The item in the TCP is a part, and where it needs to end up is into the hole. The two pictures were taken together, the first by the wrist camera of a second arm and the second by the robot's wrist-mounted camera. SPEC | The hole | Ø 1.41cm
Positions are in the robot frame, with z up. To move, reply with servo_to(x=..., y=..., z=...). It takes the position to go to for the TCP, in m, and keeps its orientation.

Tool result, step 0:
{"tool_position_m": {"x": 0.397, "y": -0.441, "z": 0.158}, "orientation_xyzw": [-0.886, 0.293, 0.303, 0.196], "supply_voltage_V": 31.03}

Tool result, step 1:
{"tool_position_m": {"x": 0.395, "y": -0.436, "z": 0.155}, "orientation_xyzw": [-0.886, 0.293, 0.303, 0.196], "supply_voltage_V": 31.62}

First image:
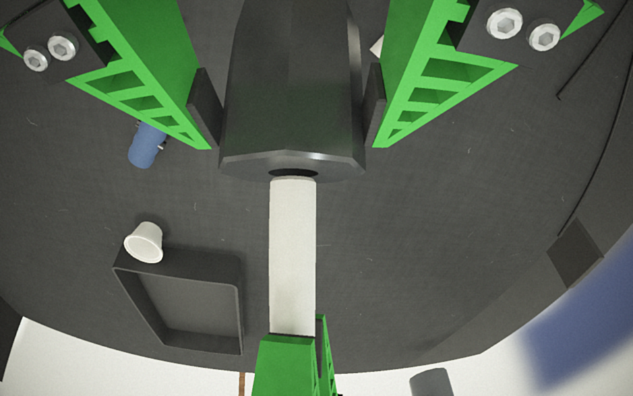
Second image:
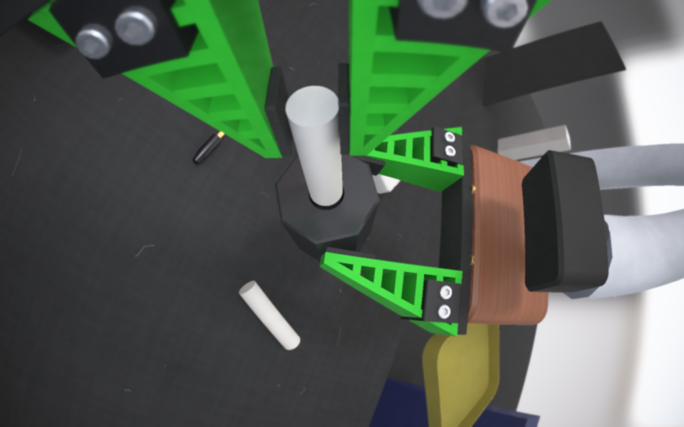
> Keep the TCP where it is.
servo_to(x=0.395, y=-0.436, z=0.155)

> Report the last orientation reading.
[-0.886, 0.293, 0.303, 0.196]

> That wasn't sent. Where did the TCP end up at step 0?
{"x": 0.397, "y": -0.441, "z": 0.158}
